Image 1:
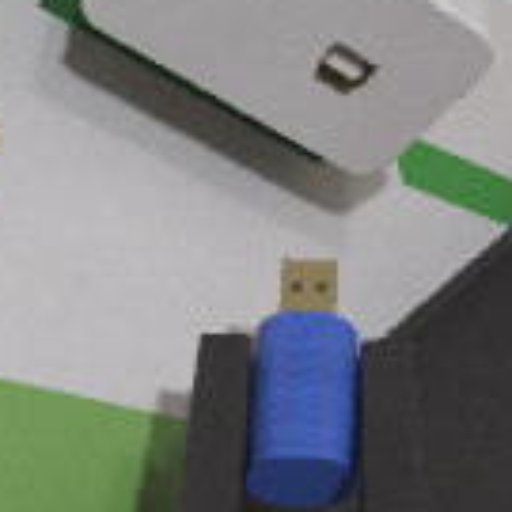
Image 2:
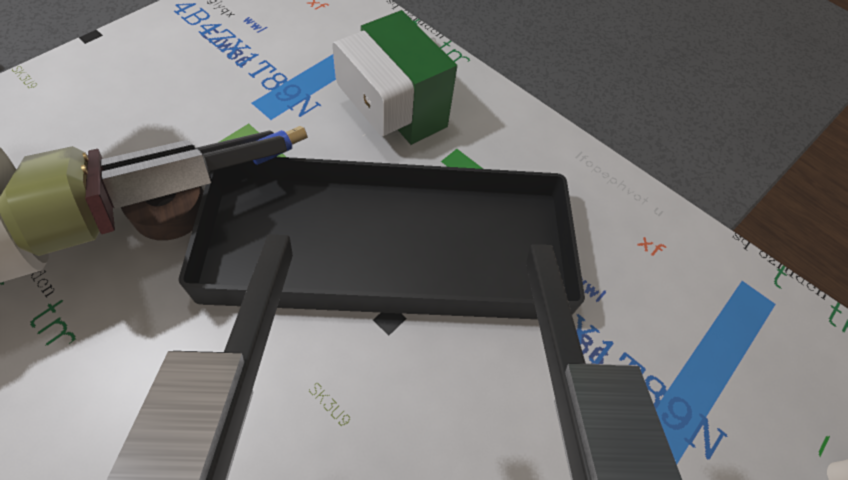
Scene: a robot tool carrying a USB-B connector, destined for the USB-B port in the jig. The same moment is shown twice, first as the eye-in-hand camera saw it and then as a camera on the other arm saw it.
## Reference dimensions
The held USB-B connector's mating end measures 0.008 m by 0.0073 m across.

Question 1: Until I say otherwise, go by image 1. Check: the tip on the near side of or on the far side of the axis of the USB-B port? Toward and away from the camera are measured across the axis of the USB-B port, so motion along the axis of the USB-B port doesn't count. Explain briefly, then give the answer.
Image 1: tip at (309, 275), USB-B port at (343, 70)
Image 2: tip at (304, 131), USB-B port at (367, 101)
Let g be the gap along the axis, d the offset away from image 1's camera, and s the offset to the right in image 1
s ≈ -4.6 mm
In image 1 it looks 29.6 mm out along the axis: 0.61 g + 0.79 d + 0.01 s = 29.6
In image 2 it looks 44.2 mm out along the axis: 0.93 g + 0.08 d - 0.35 s = 44.2
Solving: g = 45.6 mm, d = 2.3 mm
So: far side
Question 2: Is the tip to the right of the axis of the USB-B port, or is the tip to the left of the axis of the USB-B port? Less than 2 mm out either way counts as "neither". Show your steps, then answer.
Tip at (309, 275), USB-B port at (343, 70)
Gap along the axis ≈ 45.4 mm
Pushed straight in, it lands at (316, 81)
Its miss has a component of 26.7 px left
Scale that way ≈ 5.83 px/mm
Offset = 26.7 / 5.83 = 4.6 mm
So: left
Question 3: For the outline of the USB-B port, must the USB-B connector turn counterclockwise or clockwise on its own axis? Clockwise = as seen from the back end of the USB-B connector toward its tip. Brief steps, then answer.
Across its tip, its midline runs from (282, 274) to (336, 276)
Matched to the USB-B port, that would run from (287, 263) to (330, 286)
So it's rolled about 34° counterclockwise
So: clockwise
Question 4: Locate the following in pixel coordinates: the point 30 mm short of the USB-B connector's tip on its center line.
(302, 442)
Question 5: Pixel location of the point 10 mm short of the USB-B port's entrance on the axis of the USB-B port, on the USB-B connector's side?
(342, 108)
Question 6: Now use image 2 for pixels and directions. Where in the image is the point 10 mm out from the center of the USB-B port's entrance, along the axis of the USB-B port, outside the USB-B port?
(354, 107)
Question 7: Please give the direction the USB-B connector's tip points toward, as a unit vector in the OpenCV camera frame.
[0.81, -0.47, 0.34]
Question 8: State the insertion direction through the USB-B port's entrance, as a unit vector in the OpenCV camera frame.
[0.81, -0.47, 0.34]
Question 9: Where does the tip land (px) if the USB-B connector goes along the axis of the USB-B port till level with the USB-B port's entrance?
(365, 104)
